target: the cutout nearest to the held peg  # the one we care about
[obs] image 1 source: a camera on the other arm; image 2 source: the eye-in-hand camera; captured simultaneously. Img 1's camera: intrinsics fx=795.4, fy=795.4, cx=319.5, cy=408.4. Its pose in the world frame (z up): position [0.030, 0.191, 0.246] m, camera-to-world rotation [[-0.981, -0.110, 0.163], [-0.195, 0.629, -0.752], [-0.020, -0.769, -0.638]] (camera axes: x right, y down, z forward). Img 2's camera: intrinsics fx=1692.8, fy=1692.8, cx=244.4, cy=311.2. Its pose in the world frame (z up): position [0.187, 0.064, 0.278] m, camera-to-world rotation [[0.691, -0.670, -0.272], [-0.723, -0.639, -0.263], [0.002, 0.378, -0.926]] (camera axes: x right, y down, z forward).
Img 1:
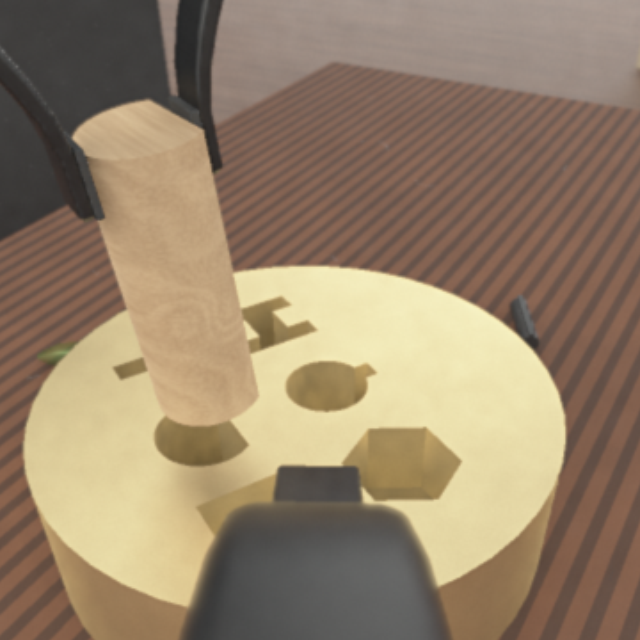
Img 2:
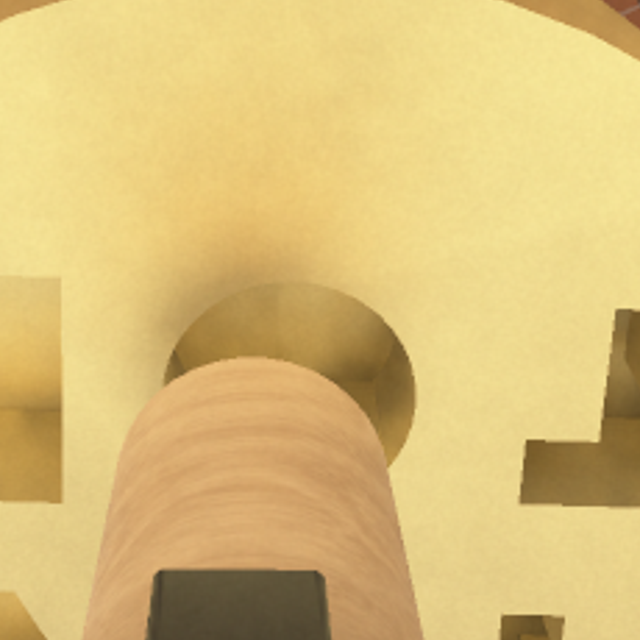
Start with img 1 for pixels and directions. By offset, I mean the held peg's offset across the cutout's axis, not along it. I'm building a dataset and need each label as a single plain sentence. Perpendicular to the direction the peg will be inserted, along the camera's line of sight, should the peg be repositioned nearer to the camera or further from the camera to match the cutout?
It should be repositioned further from the camera.
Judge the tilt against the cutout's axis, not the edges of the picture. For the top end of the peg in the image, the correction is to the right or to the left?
right
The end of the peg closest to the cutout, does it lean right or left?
It leans right.
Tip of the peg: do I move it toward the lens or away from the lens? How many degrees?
Toward the lens, 2°
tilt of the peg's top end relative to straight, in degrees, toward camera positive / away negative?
+2°
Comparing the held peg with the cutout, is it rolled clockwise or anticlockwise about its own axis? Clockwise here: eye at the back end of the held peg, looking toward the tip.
Anticlockwise
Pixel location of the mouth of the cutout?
(204, 431)
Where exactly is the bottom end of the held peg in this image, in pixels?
(210, 388)
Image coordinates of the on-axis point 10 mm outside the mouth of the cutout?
(201, 410)
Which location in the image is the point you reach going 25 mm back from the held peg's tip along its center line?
(195, 330)
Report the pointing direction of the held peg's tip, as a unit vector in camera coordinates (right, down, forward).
[0.10, 0.73, 0.68]
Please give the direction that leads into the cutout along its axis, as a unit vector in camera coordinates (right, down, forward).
[0.02, 0.77, 0.64]
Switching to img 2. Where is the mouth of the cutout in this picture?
(288, 400)
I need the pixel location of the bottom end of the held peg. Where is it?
(251, 487)
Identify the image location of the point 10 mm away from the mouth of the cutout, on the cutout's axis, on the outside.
(290, 431)
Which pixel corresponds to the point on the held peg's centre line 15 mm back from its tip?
(251, 533)
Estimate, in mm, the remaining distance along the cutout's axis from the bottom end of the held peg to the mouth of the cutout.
22.2 mm
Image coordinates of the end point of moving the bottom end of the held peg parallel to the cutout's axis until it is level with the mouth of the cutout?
(250, 414)
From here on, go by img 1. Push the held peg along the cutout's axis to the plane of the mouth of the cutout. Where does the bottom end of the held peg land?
(217, 437)
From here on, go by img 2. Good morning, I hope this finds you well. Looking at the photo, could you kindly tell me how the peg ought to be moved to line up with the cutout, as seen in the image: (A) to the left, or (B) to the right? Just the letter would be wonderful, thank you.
B
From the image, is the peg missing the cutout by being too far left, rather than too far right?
Yes
